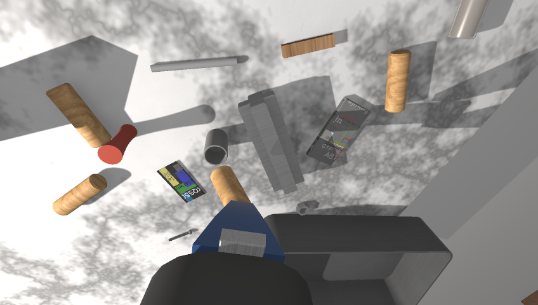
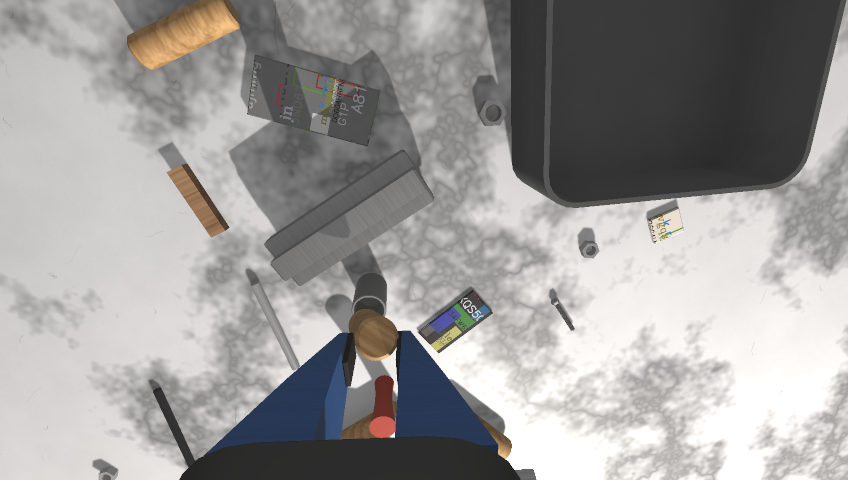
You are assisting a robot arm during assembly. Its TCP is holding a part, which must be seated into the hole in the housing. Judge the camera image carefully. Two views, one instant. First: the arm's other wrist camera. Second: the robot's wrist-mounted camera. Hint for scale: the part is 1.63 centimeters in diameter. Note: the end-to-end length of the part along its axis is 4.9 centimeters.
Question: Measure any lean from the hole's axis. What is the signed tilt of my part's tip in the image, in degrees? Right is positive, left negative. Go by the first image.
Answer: -24°
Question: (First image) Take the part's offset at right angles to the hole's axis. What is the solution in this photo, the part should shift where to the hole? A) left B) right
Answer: A
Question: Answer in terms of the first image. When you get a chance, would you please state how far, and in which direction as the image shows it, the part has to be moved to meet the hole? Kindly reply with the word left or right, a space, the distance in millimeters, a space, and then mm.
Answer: left 4.7 mm
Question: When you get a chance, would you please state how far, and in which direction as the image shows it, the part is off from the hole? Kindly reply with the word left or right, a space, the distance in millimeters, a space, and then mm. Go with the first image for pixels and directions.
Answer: right 4.7 mm
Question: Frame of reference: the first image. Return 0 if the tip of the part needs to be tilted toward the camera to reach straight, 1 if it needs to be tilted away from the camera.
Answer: 1
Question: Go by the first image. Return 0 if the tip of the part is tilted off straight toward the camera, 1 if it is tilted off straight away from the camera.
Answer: 0
